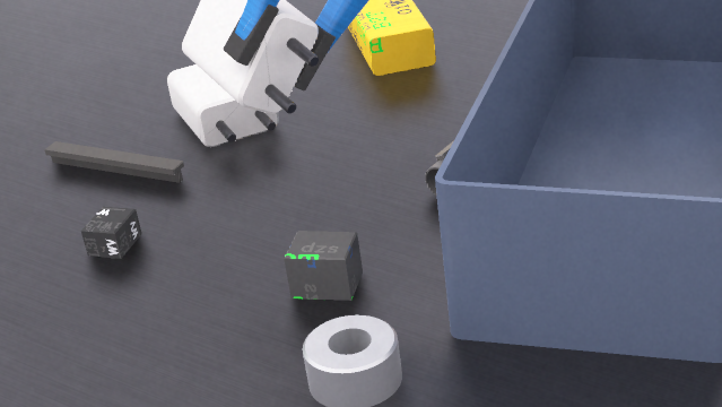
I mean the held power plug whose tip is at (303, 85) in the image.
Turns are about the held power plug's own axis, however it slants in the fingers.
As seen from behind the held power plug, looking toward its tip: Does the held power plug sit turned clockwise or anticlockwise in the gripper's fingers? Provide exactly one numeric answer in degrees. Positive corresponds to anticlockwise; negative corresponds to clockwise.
-6
